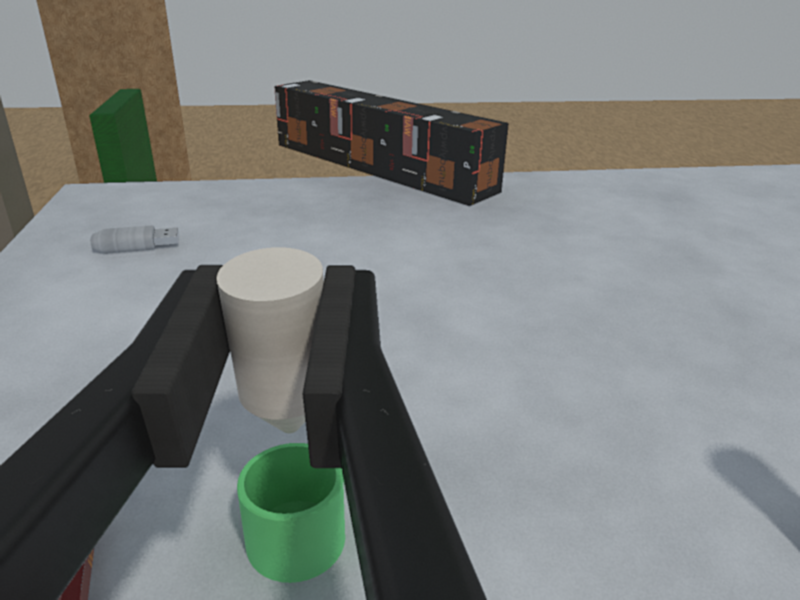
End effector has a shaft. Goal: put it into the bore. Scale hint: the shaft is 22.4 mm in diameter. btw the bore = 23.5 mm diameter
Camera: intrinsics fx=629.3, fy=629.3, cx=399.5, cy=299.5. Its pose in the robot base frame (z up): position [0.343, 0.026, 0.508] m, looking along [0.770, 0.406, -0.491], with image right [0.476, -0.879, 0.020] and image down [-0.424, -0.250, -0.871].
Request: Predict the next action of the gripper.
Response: Swing the shaft's tail end 3.6° to the far side, pivoting on its lower end. Shift the shaft 1.0 mm left and 5.6 mm to the near side. Then guide it straight in.
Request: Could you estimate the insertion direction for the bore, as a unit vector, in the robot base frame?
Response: [0.00, 0.00, -1.00]
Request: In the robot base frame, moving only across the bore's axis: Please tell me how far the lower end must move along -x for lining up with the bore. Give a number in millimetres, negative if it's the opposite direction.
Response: 4.9
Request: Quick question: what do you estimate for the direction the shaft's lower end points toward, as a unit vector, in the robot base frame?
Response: [0.07, 0.02, -1.00]
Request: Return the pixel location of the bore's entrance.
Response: x=290, y=477
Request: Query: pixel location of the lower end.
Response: x=290, y=427
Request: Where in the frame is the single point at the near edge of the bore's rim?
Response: x=293, y=513
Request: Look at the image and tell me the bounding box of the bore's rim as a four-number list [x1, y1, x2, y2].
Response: [244, 446, 336, 513]
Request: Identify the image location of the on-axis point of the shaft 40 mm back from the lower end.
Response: x=273, y=295
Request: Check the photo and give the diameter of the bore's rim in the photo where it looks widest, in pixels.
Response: 93 px
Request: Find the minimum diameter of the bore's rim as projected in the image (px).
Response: 66 px
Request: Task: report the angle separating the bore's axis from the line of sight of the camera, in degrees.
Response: 45.3°
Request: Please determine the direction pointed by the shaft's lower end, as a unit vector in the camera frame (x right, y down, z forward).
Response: [0.00, 0.84, 0.55]
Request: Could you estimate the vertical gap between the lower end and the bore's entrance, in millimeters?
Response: 12.1 mm
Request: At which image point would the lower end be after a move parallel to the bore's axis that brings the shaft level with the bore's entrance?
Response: x=293, y=462
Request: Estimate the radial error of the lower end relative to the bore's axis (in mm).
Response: 5.7 mm
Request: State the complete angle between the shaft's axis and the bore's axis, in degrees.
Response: 4.0°
